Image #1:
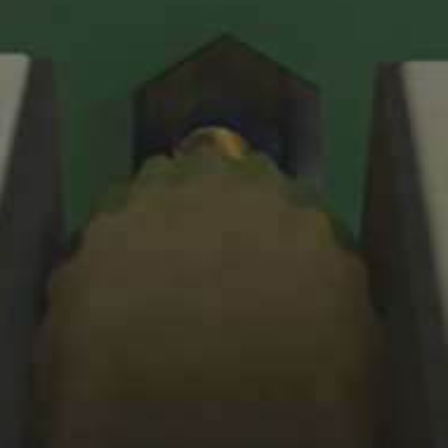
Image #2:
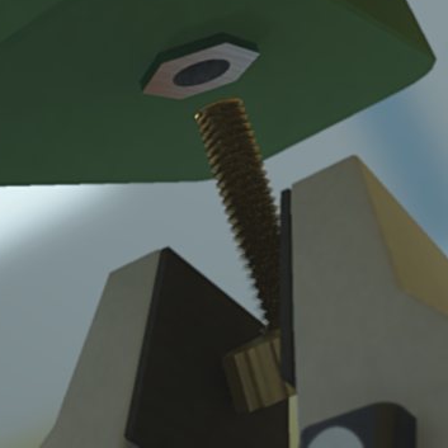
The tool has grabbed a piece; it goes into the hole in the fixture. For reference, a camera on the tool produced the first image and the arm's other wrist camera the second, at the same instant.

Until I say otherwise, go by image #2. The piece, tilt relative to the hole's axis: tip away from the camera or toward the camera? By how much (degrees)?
toward, 2°
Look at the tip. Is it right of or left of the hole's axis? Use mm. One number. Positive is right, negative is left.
+0.7
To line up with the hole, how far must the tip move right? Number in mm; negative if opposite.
-0.7
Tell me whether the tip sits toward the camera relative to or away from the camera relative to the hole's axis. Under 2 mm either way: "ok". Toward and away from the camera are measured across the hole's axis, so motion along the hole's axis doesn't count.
ok
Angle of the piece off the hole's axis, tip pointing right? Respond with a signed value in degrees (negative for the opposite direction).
-1
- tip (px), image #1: x=214, y=175
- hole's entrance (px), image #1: x=227, y=152
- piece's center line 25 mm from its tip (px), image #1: x=210, y=342
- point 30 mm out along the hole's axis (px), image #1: x=234, y=368
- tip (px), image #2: x=218, y=107
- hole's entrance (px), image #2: x=201, y=73
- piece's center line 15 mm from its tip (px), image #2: x=261, y=239
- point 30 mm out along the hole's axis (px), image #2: x=283, y=351
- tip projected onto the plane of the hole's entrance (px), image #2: x=207, y=69
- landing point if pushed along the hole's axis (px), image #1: x=214, y=153
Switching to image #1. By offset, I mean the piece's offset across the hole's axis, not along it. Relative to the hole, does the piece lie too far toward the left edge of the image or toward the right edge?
It lies too far toward the left edge.
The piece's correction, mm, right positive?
0.9 mm
